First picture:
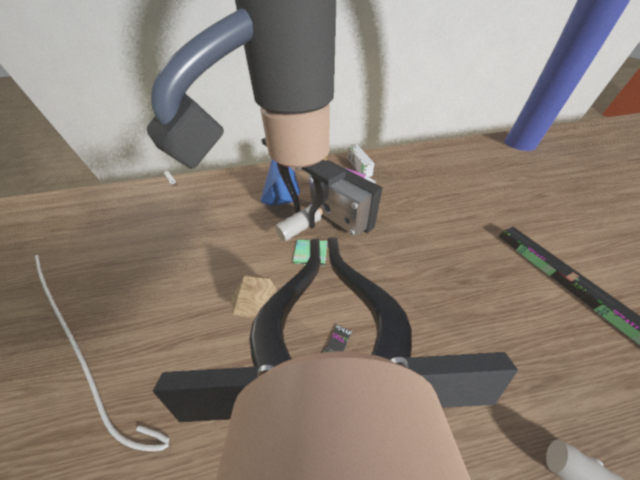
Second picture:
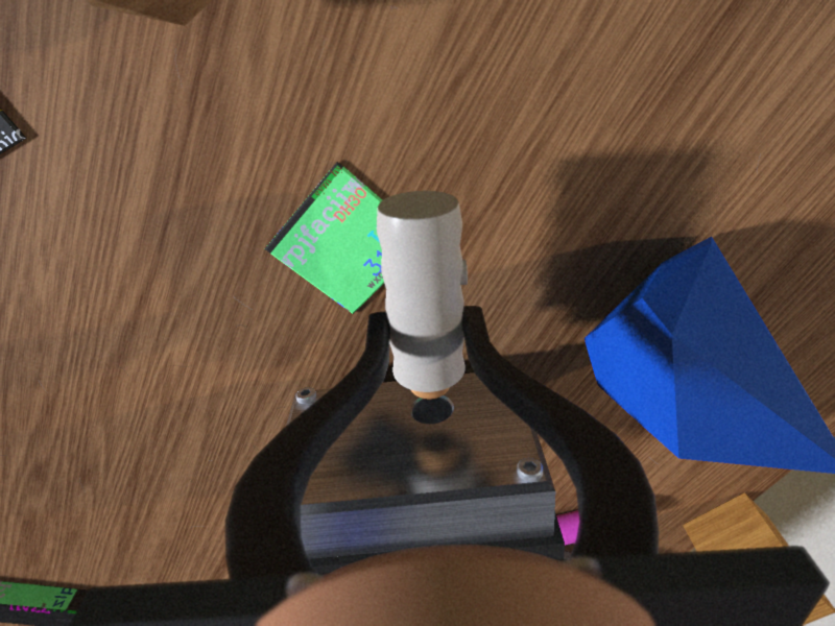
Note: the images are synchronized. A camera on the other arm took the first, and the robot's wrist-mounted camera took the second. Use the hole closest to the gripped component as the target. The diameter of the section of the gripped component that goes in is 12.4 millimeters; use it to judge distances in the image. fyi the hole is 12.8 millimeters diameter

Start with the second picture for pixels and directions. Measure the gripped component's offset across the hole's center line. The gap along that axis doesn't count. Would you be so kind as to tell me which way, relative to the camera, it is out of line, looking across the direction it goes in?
Toward the camera
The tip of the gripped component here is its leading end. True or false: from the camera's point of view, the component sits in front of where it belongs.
True
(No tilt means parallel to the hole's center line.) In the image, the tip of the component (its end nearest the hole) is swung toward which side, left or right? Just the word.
left
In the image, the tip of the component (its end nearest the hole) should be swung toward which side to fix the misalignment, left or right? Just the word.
right
